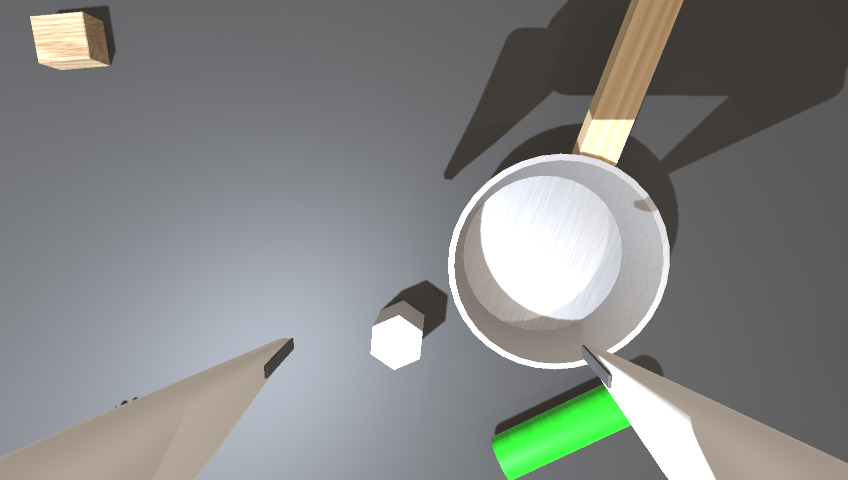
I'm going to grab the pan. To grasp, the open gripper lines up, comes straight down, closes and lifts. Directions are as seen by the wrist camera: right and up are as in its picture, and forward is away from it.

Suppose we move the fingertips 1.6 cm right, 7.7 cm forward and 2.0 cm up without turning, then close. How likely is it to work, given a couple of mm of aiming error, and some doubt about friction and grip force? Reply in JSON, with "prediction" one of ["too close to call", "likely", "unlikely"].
{"prediction": "unlikely"}

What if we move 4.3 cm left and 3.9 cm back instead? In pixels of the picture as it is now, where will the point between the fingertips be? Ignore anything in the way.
[284, 384]

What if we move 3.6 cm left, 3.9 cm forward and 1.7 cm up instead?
[358, 287]

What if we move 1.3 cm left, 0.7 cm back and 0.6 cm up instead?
[401, 334]

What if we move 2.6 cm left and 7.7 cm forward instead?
[385, 310]

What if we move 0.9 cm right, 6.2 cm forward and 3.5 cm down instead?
[449, 382]

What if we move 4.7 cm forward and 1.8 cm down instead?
[433, 358]

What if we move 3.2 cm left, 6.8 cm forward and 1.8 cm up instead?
[374, 279]
